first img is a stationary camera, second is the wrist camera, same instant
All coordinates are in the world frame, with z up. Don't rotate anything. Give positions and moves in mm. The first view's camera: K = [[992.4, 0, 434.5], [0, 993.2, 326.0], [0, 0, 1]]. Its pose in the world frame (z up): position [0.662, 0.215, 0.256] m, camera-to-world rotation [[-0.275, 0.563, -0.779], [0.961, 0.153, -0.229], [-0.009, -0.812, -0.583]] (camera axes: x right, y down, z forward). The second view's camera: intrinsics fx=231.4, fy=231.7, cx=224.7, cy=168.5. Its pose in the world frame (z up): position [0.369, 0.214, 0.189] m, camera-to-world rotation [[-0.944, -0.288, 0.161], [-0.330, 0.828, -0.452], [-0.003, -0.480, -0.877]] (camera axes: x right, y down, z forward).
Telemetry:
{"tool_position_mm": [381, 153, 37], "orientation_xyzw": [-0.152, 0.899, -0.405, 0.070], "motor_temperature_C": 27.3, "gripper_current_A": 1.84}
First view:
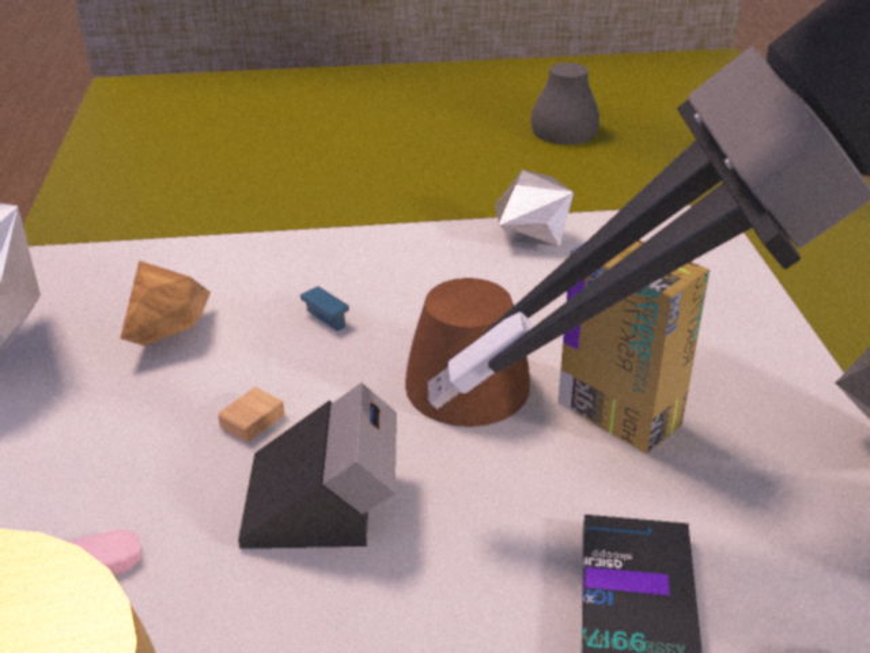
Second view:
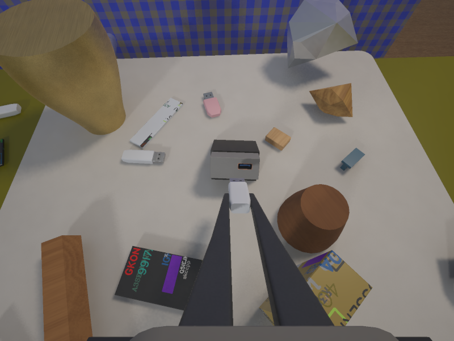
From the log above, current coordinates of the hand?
[381, 153, 37]
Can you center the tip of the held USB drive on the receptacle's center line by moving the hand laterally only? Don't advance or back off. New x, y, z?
[374, 149, 39]
